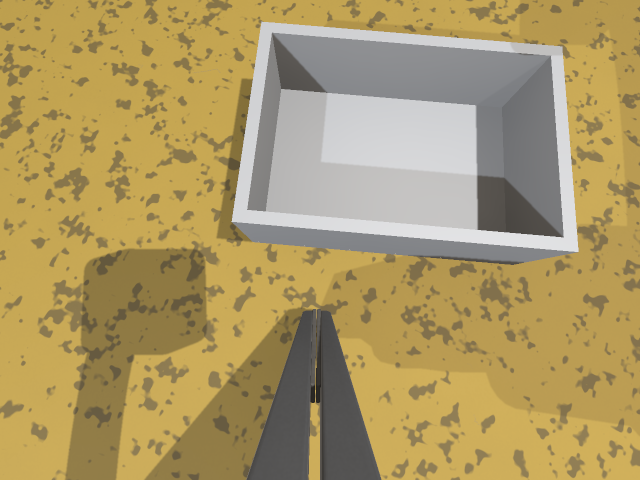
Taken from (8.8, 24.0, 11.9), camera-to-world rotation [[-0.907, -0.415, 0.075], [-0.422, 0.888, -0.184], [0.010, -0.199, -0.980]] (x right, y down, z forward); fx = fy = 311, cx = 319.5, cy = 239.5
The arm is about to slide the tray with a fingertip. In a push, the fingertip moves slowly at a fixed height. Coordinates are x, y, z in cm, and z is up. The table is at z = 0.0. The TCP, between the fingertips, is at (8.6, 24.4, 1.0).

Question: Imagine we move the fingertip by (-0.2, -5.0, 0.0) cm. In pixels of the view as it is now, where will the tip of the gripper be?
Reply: (377, 194)

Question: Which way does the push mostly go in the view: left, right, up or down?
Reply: up

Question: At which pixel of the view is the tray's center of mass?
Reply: (393, 157)

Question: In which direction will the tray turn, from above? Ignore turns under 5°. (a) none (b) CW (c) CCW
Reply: a

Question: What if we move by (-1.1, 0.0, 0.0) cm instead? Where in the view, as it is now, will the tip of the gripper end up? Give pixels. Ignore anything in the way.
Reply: (347, 332)

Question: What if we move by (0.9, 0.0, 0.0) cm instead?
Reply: (292, 306)

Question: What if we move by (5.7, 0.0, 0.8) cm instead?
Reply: (161, 244)
